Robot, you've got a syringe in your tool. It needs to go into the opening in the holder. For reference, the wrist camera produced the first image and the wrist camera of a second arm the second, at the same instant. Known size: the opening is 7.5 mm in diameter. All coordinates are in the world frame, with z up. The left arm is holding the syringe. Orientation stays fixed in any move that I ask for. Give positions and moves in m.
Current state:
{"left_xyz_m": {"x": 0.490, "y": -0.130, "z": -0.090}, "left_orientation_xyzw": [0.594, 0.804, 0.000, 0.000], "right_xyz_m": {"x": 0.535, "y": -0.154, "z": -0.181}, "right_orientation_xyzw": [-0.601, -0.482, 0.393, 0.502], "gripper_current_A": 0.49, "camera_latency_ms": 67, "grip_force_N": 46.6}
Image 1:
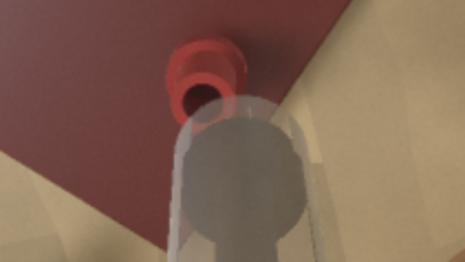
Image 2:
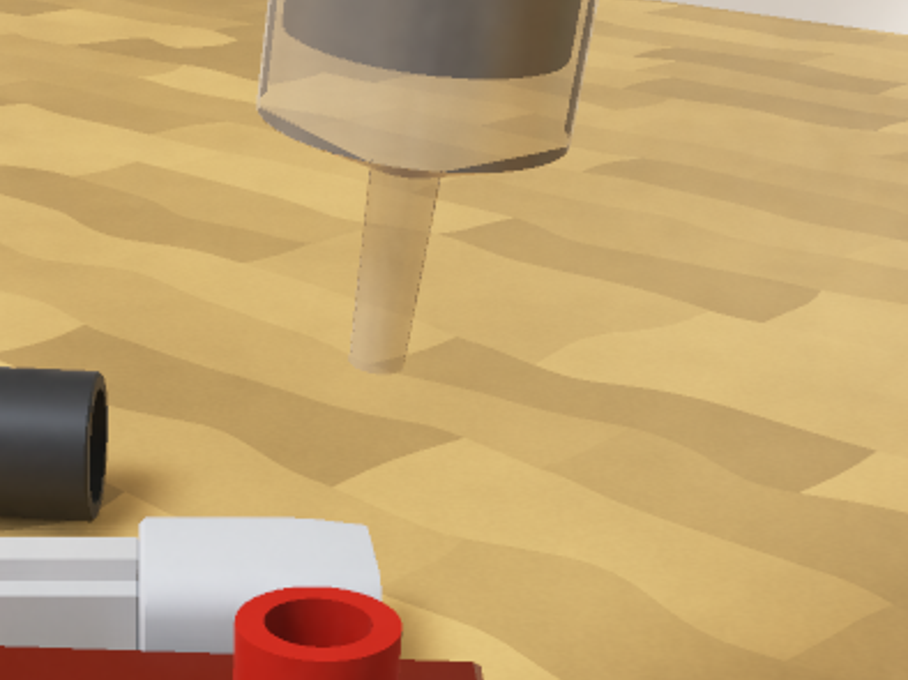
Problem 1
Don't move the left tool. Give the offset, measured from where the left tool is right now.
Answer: {"x": 0.000, "y": 0.000, "z": 0.000}
